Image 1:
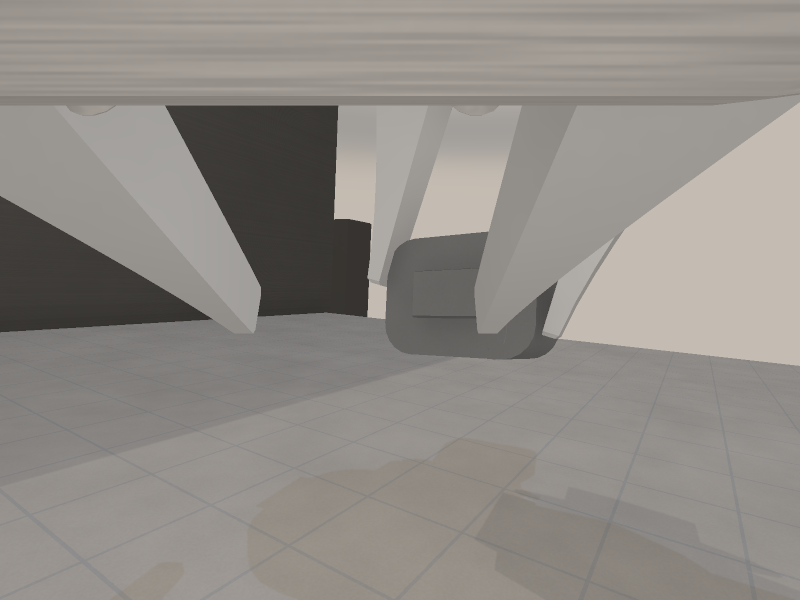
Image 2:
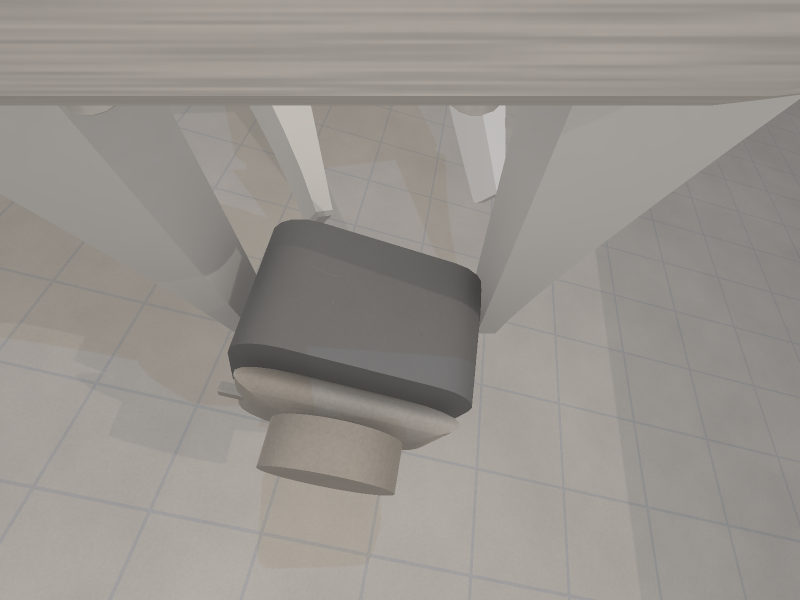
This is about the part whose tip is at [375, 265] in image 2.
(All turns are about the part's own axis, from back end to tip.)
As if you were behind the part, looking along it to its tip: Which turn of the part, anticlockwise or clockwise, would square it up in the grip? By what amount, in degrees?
16° anticlockwise

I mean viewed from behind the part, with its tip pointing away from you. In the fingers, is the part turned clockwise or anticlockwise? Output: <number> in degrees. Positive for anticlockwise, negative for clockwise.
-16

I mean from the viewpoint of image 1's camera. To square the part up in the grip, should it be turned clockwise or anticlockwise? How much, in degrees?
16° clockwise

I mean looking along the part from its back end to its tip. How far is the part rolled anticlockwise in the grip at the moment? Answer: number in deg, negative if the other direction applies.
-16

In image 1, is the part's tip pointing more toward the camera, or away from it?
Toward
